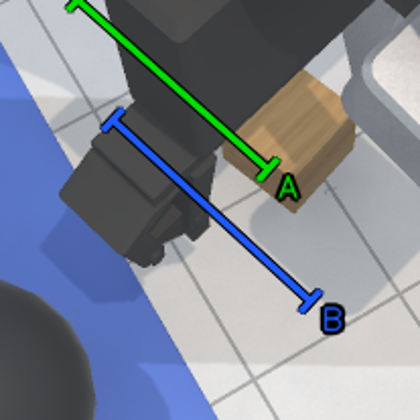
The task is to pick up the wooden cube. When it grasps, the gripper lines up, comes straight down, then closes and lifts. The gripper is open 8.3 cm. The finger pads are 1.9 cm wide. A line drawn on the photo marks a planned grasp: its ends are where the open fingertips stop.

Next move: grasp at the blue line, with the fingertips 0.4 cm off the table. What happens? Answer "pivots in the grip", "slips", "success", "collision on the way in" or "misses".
misses
